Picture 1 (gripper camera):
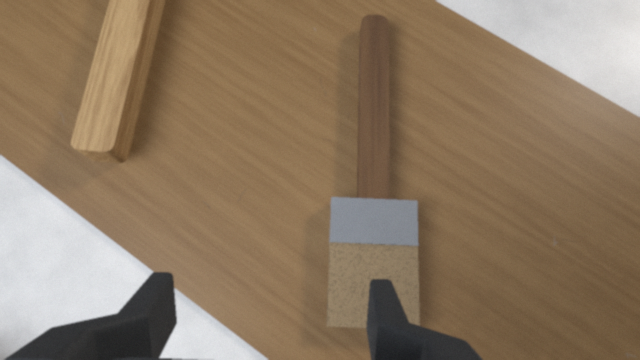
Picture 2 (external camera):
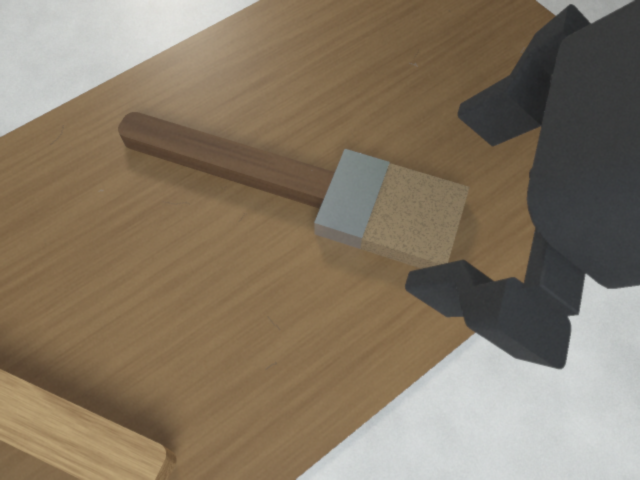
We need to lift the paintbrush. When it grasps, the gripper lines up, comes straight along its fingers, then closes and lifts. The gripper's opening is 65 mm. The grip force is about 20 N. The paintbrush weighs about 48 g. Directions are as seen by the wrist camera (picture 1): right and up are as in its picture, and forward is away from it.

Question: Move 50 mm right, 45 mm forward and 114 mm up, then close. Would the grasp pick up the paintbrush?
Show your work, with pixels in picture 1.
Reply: Open fingertips: (321, 12) and (469, 17)
Their height above the table: 94 mm
Way in: clear.
Between the pads: nothing. They close 93 mm short of it.
Answer: No.

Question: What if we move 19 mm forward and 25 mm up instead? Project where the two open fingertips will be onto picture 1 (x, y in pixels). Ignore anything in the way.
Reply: (191, 220) and (362, 225)

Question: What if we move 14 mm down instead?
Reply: (175, 340) and (367, 346)

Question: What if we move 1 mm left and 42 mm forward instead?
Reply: (204, 273) and (354, 278)

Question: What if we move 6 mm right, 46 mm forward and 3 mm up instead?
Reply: (224, 264) and (370, 269)
